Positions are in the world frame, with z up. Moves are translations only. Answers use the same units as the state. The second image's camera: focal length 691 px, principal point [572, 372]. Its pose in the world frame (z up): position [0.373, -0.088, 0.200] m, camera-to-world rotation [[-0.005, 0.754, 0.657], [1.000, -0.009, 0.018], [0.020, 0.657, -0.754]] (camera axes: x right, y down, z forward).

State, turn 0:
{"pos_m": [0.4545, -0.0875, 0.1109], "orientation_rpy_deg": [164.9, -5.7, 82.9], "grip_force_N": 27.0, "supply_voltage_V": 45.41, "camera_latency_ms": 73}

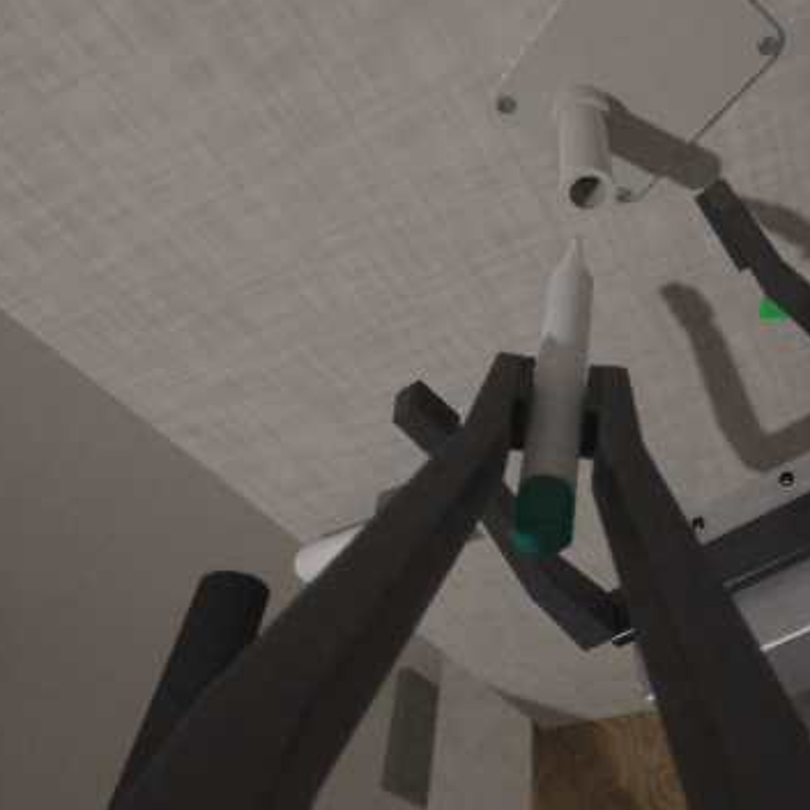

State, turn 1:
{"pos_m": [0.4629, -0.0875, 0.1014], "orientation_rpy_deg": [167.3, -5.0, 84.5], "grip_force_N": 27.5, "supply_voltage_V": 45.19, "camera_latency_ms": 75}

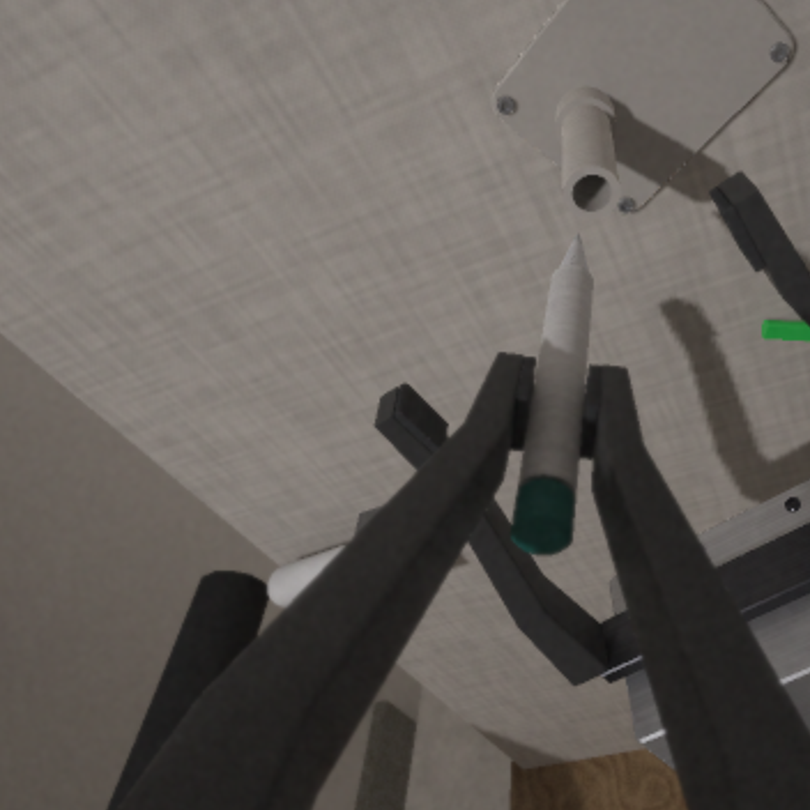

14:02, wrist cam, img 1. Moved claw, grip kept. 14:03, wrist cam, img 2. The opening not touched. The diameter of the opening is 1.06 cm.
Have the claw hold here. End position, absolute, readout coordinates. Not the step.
[0.4629, -0.0875, 0.1014]
